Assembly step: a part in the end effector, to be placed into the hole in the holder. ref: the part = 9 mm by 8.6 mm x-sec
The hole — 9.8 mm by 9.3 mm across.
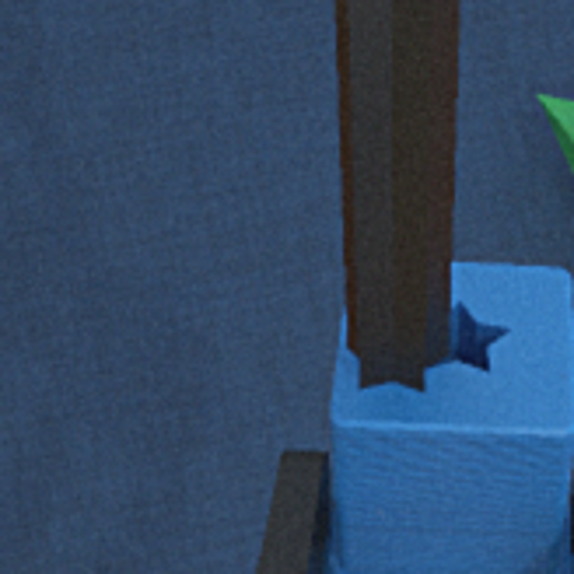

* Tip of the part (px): (396, 362)
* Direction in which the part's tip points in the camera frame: [-0.07, 0.74, 0.67]
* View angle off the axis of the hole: 46°
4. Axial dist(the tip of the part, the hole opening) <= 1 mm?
Yes
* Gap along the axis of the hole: 0.0006 m
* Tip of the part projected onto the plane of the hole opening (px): (396, 367)
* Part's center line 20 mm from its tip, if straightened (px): (395, 177)
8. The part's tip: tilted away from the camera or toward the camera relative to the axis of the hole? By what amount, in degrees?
4° toward
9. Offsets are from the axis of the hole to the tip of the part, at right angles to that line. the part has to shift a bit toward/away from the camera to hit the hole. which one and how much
away, 3.7 mm
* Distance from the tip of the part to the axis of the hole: 0.0066 m
